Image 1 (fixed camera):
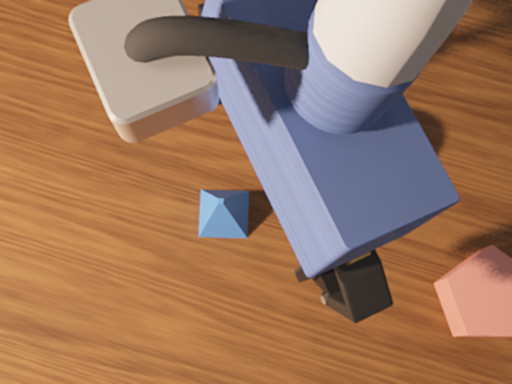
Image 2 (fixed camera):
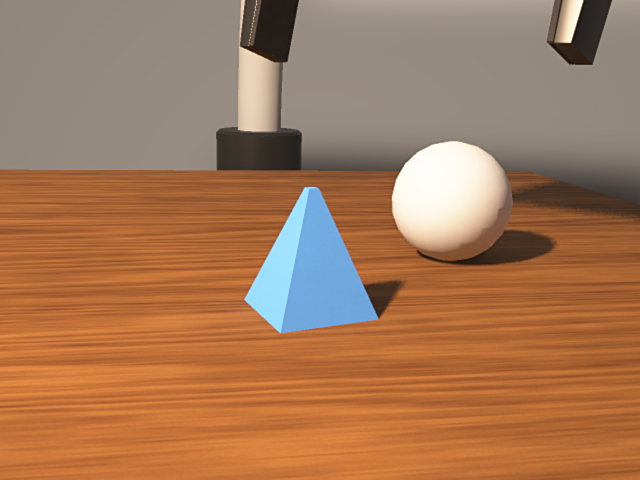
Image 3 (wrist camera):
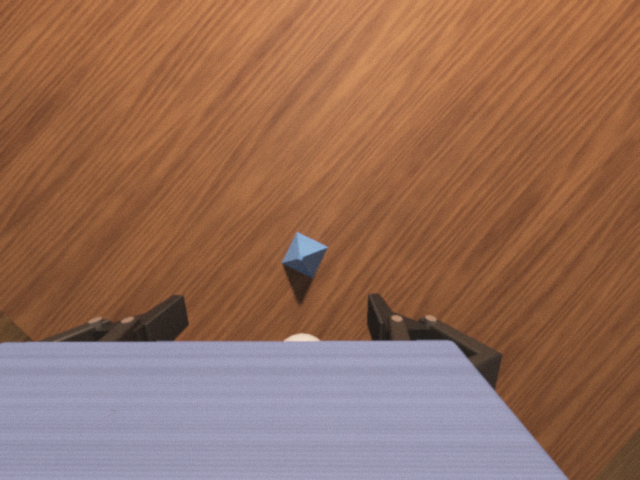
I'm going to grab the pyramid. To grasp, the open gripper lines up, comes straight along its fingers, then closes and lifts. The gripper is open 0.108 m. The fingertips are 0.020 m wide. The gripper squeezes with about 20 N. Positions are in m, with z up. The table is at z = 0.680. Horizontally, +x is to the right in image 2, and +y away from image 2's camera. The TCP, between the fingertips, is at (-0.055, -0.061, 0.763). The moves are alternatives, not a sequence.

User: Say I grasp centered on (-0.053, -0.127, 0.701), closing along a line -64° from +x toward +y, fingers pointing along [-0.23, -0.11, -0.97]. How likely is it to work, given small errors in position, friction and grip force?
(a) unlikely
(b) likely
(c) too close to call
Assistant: a

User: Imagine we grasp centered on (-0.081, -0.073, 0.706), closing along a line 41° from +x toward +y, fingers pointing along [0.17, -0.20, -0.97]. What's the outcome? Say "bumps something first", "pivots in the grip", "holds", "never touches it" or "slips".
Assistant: bumps something first

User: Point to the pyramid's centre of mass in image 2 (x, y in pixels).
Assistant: (309, 276)

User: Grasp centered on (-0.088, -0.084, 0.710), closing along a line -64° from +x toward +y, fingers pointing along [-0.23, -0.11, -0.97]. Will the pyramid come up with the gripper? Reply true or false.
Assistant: true

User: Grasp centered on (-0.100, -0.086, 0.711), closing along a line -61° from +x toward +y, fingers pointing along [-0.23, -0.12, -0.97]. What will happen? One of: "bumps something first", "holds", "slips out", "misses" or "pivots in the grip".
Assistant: misses

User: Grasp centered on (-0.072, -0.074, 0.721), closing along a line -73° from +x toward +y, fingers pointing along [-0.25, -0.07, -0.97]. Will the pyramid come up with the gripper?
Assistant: No.

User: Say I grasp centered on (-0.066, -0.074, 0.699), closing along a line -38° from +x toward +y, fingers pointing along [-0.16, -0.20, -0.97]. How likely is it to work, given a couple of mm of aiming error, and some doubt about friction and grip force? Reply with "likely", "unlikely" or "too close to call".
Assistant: too close to call

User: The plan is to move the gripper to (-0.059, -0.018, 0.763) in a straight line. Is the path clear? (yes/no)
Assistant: yes
